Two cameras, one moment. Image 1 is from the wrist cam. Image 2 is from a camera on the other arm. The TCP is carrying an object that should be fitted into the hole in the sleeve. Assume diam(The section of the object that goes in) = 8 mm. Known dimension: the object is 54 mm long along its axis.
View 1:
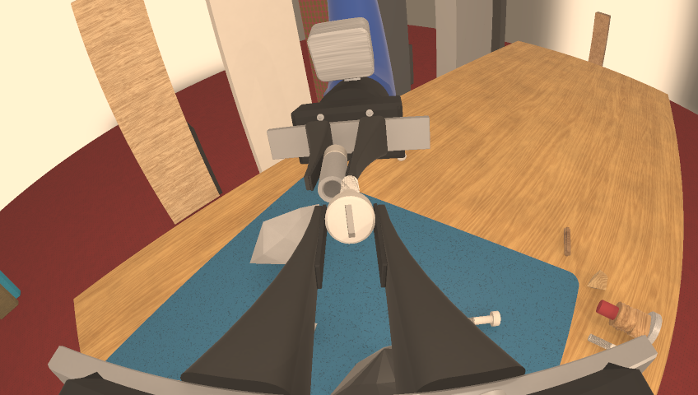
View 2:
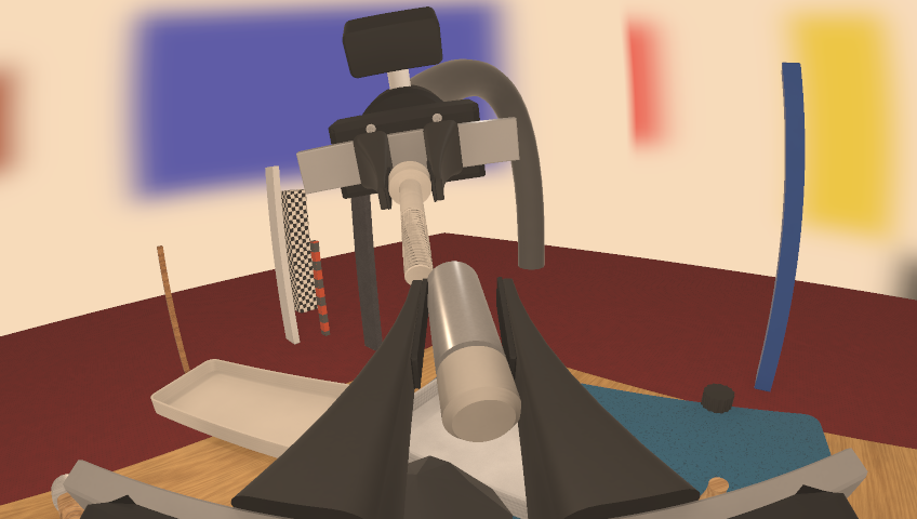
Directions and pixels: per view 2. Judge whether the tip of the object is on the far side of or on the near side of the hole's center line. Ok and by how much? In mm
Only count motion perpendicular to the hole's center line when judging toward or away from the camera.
Near side, 4 mm

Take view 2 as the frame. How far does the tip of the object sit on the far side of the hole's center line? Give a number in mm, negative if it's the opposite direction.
-4

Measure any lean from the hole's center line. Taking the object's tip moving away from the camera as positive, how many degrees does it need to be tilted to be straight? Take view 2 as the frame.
-14°

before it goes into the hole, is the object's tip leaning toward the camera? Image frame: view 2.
no
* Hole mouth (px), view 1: (332, 189)
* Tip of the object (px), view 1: (349, 183)
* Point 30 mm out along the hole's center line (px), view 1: (329, 224)
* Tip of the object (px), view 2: (419, 276)
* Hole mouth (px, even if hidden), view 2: (452, 285)
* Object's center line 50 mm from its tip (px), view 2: (409, 183)
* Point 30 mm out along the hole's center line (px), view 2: (442, 240)
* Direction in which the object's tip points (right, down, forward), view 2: [0.15, 0.63, -0.76]
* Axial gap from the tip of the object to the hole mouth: 1 mm
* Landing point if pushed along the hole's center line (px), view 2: (419, 278)
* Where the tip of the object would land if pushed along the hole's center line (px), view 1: (349, 182)
